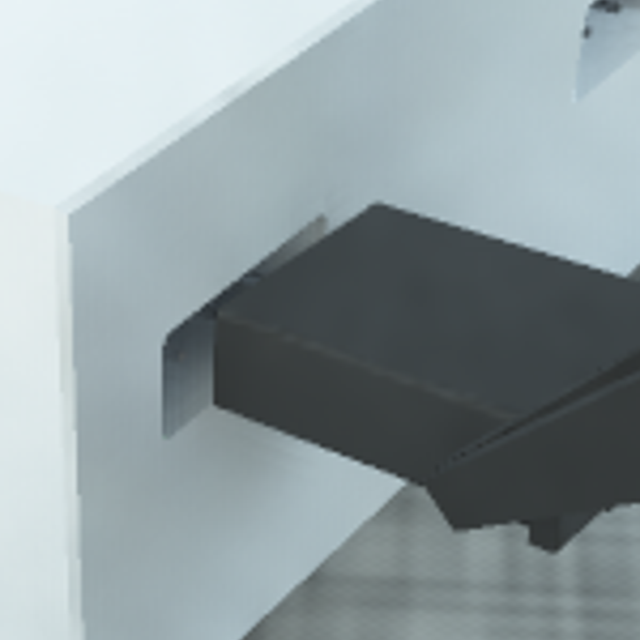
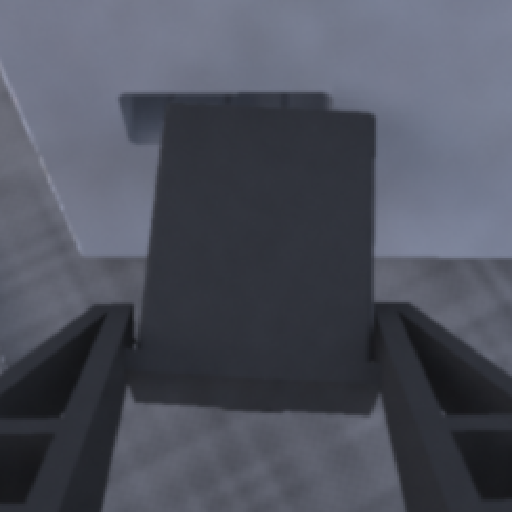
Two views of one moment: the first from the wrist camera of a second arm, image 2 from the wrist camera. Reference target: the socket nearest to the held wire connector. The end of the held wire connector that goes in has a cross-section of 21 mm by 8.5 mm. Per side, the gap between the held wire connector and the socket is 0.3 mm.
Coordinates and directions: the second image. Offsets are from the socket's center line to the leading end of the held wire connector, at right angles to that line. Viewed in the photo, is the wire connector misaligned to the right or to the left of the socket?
Right

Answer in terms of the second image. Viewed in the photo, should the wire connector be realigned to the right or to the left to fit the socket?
Left

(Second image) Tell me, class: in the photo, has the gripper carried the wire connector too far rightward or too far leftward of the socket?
It has carried it too far rightward.

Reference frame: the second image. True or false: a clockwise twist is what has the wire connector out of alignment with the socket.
True

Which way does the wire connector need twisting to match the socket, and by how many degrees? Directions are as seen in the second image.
Counterclockwise, 2°

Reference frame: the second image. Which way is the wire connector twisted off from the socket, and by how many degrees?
Clockwise, 2°

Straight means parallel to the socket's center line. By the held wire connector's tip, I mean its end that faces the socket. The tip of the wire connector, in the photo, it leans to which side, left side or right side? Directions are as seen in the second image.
right
